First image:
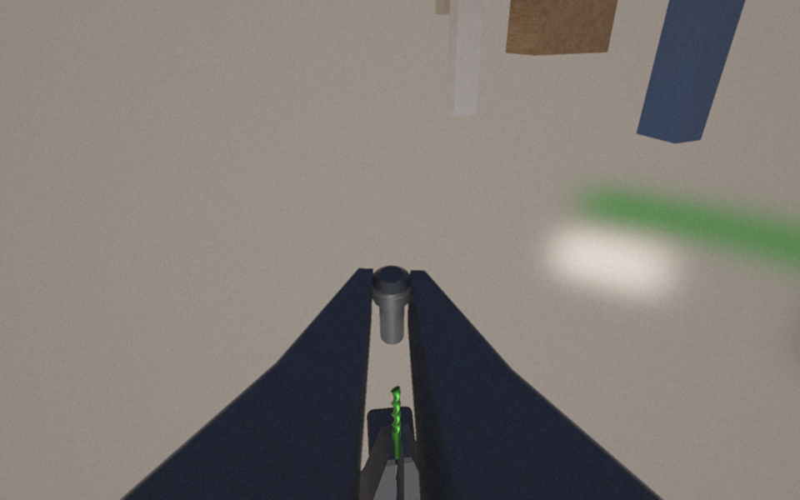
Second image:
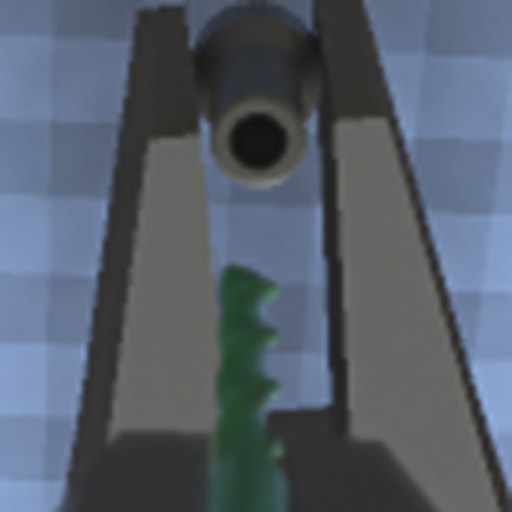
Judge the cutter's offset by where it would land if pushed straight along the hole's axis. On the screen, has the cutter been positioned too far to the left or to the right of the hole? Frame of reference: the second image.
It has been positioned too far to the left.
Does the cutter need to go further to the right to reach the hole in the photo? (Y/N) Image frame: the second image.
Y
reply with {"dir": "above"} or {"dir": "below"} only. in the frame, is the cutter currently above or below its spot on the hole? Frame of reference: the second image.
{"dir": "below"}
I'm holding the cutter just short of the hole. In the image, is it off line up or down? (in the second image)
down
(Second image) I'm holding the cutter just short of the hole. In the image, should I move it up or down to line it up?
up
